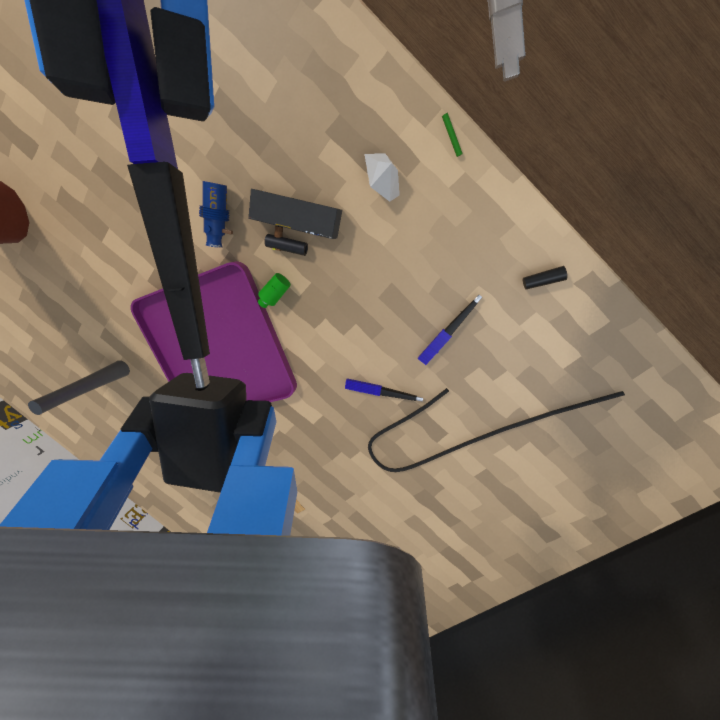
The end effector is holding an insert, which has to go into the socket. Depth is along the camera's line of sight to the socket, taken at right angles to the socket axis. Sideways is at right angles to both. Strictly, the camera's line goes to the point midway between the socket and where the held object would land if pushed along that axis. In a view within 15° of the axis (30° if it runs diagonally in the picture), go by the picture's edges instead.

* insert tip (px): (203, 385)
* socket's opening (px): (202, 386)
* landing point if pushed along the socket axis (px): (208, 431)
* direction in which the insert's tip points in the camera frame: [0.10, 0.97, 0.24]
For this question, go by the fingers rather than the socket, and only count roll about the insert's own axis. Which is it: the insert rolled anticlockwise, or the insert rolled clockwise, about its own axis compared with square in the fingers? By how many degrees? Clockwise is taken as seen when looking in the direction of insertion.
22° clockwise
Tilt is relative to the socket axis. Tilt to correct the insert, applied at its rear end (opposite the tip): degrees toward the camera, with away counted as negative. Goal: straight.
12°
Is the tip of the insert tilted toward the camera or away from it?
toward
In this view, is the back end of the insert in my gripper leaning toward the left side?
Yes
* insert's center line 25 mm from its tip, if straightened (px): (192, 281)
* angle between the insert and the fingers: 13°
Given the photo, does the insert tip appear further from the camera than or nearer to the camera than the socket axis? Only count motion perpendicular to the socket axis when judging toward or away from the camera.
nearer
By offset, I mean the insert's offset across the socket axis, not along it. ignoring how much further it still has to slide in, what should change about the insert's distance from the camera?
make it farther
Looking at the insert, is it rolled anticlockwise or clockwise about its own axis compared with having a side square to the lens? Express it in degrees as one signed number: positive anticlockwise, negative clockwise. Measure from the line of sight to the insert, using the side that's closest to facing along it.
-22
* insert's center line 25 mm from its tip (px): (180, 280)
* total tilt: 13°
